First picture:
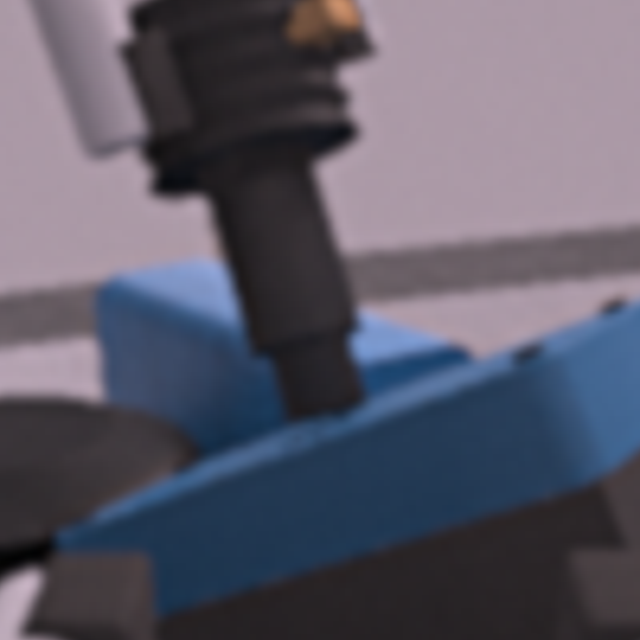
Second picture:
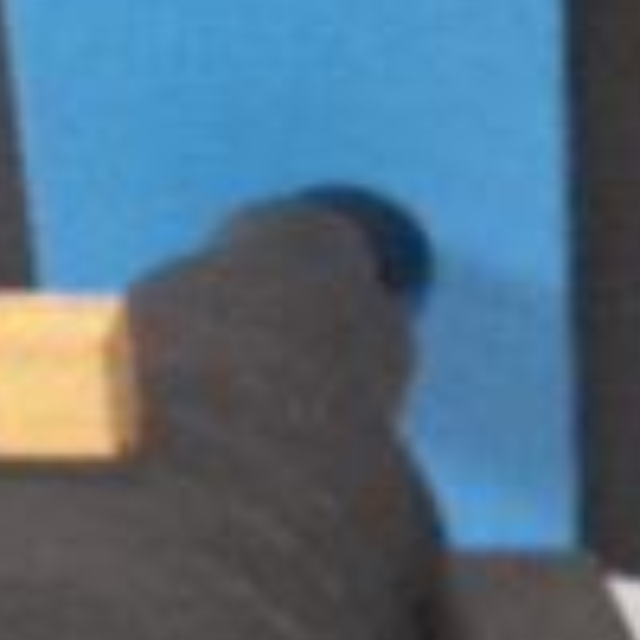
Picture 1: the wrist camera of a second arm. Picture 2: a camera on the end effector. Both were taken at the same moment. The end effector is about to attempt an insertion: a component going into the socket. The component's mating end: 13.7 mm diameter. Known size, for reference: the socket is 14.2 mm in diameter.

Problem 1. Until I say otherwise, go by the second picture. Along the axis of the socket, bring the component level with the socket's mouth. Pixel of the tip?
(289, 268)
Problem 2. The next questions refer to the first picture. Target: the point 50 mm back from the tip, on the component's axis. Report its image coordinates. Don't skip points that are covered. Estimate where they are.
(244, 123)
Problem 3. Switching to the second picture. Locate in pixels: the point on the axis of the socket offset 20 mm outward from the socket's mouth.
(341, 397)
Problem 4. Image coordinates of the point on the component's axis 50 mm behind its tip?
(134, 630)
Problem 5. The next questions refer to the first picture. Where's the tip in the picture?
(329, 415)
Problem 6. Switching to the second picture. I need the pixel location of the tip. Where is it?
(289, 275)
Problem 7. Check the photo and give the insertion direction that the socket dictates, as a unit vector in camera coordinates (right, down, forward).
[0.06, -0.46, 0.88]
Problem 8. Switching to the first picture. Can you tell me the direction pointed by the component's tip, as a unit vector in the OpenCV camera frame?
[0.28, 0.96, -0.05]
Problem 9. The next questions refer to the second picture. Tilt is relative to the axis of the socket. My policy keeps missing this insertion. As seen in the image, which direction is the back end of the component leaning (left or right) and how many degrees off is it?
Left, 10 degrees
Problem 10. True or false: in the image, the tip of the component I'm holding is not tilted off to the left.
True
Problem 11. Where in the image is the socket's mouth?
(339, 274)
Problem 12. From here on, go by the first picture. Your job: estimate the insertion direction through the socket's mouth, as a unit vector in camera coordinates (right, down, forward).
[0.39, 0.92, 0.08]
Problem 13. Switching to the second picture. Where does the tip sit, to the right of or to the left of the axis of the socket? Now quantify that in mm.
Left, 3.8 mm
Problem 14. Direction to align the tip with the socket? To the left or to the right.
Right
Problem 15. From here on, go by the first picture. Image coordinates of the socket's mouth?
(316, 430)
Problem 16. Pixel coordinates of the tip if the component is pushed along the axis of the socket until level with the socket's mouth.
(332, 422)
